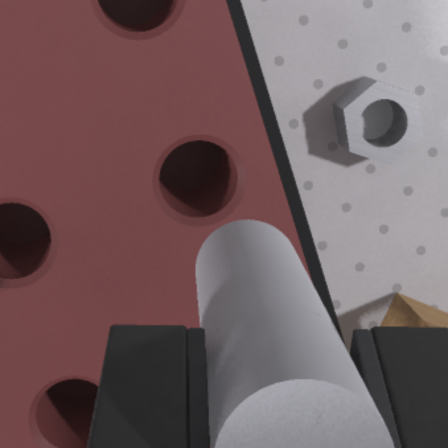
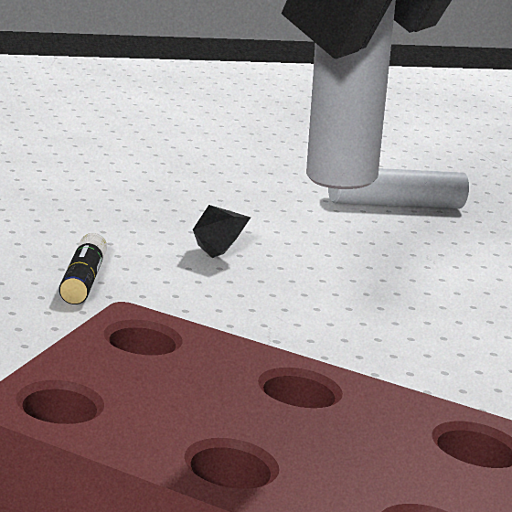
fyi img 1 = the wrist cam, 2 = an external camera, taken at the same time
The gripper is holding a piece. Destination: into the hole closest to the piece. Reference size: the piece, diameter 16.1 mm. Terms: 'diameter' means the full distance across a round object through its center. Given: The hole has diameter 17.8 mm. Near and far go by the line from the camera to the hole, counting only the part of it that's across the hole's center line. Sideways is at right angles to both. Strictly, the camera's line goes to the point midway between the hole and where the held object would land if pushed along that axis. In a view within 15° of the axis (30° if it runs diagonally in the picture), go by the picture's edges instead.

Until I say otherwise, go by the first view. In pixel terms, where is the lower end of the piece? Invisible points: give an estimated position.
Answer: (246, 268)
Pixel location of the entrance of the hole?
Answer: (199, 180)
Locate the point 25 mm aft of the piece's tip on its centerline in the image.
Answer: (263, 327)
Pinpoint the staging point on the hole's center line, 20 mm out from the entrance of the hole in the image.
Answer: (212, 206)
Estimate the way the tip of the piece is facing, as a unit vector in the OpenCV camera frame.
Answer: [0.05, -0.08, 1.00]
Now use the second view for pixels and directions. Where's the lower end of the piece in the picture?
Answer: (341, 177)
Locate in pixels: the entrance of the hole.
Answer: (300, 387)
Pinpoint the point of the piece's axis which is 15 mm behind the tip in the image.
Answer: (347, 114)
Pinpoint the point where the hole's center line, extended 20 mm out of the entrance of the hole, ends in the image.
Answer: (314, 314)
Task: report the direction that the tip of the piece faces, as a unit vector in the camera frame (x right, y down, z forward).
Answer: [0.04, 0.88, 0.48]
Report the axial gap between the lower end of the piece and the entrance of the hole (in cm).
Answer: 5.5
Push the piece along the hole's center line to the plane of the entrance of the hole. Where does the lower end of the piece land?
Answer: (300, 387)
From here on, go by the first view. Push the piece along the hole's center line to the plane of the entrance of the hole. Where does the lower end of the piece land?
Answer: (200, 181)
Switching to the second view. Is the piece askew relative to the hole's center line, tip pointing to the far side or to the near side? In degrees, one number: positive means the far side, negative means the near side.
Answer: +3
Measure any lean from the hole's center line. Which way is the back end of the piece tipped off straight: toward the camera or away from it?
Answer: The back end is tipped toward the camera.
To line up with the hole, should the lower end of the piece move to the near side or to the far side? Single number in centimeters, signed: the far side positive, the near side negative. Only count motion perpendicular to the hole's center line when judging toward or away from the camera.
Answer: 0.0
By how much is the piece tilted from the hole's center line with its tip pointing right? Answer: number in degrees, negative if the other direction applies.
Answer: +6
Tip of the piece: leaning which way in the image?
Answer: Right
